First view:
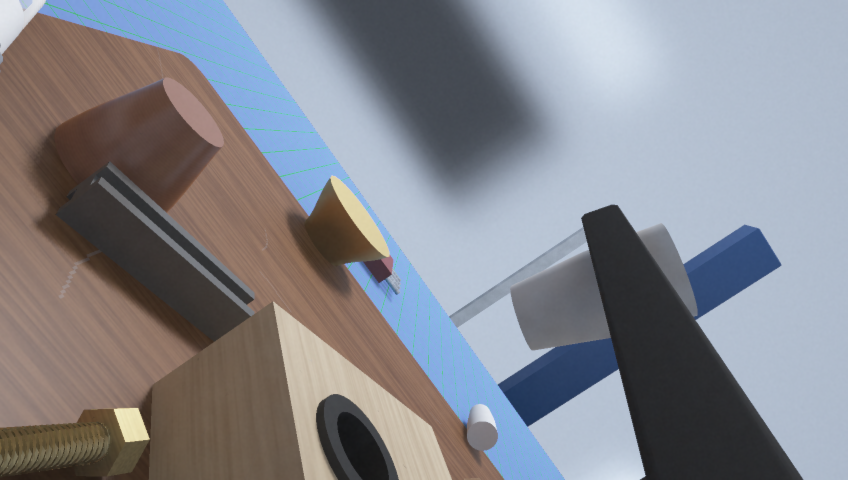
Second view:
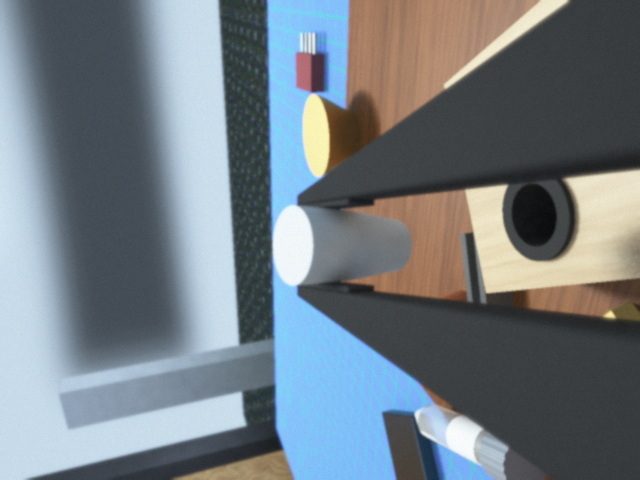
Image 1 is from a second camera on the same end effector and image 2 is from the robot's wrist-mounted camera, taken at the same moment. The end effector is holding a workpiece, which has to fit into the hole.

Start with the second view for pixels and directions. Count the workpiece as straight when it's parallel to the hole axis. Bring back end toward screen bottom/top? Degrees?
Toward screen bottom, 6.4°

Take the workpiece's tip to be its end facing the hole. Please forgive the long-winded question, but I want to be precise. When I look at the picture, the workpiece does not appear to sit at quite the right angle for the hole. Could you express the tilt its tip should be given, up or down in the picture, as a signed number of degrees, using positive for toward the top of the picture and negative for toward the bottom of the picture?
+6.4°

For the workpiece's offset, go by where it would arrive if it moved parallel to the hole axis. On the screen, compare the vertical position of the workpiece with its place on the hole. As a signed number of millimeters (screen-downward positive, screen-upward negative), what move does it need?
-2.5 mm

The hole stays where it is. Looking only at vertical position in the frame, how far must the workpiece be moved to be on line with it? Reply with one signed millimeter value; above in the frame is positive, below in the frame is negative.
+2.5 mm

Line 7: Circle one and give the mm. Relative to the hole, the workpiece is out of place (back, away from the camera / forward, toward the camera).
Back, away from the camera, 3.2 mm

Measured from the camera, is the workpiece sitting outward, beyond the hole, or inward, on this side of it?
Outward

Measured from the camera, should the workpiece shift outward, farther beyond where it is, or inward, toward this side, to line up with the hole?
Inward

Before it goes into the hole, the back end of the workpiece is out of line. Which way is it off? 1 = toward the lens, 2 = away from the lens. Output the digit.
1

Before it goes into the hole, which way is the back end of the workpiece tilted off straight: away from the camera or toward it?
The back end is tilted 15.3° toward the camera.
